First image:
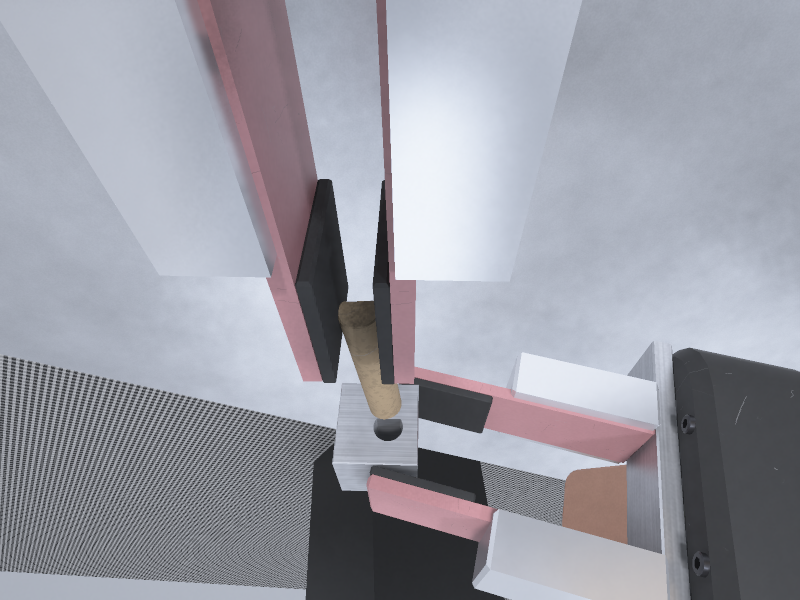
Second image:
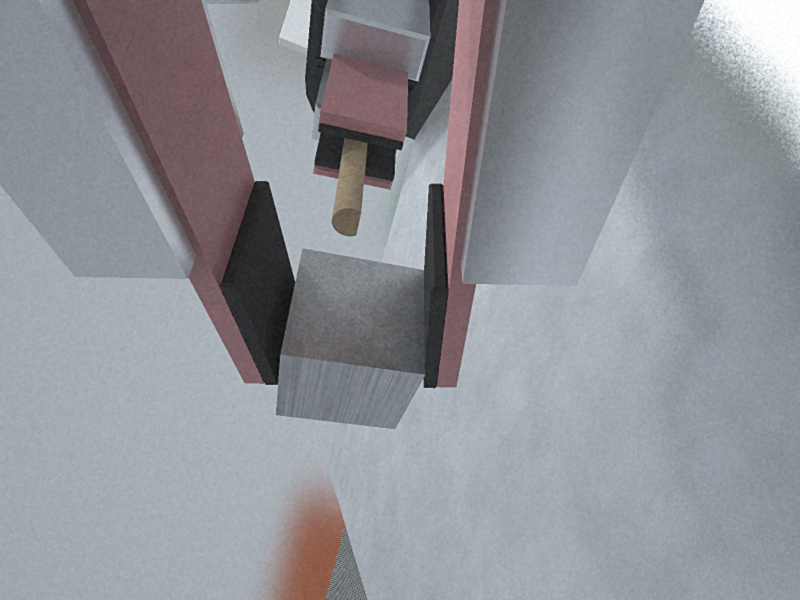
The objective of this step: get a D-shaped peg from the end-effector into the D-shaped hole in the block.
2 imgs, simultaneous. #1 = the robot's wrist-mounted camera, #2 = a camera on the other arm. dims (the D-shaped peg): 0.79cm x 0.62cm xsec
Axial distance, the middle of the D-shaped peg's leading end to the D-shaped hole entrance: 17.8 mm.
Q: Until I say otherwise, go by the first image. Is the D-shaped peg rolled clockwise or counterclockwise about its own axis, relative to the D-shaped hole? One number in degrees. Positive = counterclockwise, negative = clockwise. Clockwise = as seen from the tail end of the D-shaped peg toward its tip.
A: 0
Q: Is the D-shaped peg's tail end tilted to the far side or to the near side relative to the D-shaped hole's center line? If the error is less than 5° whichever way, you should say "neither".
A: neither
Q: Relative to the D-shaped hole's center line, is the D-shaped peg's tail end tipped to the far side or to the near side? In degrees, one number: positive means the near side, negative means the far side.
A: -1
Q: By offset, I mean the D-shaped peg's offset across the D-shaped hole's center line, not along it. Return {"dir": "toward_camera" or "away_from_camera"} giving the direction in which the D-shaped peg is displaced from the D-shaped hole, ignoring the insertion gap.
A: {"dir": "toward_camera"}
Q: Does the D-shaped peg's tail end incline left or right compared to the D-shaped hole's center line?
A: Left
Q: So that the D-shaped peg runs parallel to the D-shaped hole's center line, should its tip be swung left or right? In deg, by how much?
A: Left, 5°
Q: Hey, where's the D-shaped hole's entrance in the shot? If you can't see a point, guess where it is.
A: x=388, y=426
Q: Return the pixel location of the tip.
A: x=385, y=404
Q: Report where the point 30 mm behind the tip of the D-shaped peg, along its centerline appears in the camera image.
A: x=365, y=336
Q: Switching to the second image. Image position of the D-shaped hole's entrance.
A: x=350, y=284
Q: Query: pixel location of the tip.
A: x=348, y=223
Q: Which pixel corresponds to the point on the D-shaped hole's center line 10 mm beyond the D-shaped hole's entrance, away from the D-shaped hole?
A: x=354, y=249
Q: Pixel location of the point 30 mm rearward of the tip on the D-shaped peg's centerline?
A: x=356, y=155
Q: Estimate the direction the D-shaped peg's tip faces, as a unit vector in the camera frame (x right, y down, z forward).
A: [0.01, 0.73, -0.68]
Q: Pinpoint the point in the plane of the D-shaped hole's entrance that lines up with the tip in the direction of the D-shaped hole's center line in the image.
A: x=341, y=282
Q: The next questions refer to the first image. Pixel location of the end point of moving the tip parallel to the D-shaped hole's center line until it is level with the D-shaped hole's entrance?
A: x=388, y=433
